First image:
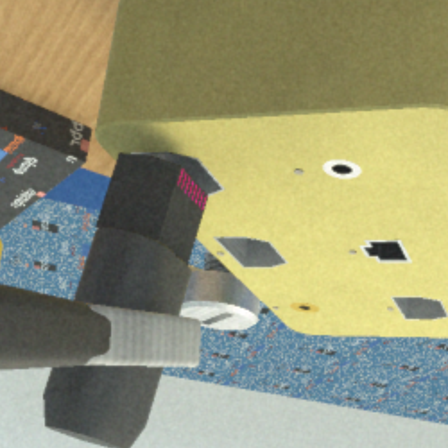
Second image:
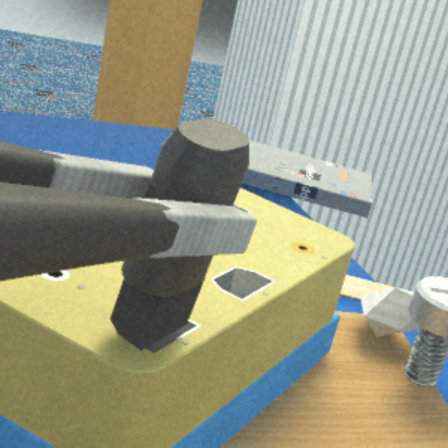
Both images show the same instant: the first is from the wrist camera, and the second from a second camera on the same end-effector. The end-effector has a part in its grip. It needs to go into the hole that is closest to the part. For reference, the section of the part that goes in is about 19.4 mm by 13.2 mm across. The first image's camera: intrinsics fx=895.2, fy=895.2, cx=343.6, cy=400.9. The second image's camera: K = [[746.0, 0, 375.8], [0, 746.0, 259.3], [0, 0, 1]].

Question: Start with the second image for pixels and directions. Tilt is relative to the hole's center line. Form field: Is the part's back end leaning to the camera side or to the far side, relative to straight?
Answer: The back end leans 5° to the camera side.
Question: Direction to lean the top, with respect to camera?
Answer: Away from the camera.
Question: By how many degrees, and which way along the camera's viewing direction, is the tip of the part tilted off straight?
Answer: 5° away from the camera
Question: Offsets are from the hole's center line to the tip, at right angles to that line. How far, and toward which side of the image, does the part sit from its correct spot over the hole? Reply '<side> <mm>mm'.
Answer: left 3.1mm
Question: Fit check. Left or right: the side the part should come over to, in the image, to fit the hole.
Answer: Right
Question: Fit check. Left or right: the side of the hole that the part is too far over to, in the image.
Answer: Left
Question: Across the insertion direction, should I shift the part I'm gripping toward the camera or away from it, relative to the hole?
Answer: I should shift it away from the camera.
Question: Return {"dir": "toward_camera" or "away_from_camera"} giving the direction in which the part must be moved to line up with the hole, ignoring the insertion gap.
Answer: {"dir": "away_from_camera"}
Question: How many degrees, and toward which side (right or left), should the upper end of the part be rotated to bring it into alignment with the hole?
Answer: 7° to the left
